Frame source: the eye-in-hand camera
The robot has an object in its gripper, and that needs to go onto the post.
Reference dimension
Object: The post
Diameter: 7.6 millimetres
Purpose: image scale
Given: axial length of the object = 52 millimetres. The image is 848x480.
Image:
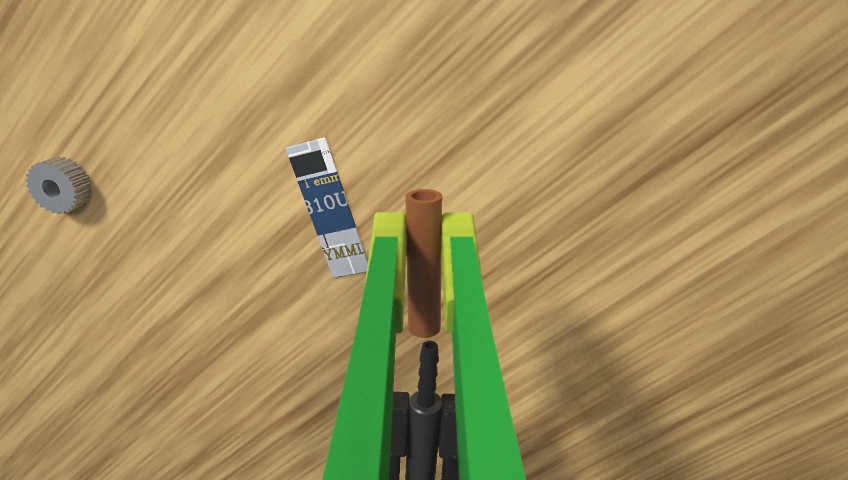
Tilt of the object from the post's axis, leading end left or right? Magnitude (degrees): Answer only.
Right, 3°
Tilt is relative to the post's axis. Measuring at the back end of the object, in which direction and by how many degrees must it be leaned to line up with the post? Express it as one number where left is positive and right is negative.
-3°
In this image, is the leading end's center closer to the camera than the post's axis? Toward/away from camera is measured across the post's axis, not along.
Yes
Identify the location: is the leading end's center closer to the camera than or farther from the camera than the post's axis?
Closer
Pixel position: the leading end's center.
[424, 328]
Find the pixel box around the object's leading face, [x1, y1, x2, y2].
[408, 319, 440, 338]
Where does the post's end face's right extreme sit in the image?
[437, 346]
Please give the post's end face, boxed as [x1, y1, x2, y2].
[422, 340, 437, 350]
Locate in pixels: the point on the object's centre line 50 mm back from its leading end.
[423, 200]
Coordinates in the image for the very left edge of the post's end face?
[422, 345]
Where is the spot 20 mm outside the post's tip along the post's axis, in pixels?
[433, 301]
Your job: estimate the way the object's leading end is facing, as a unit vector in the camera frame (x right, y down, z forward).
[0.00, 0.89, 0.45]
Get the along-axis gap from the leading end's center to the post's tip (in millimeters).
10.3 mm
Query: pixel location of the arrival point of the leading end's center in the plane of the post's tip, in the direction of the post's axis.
[423, 351]
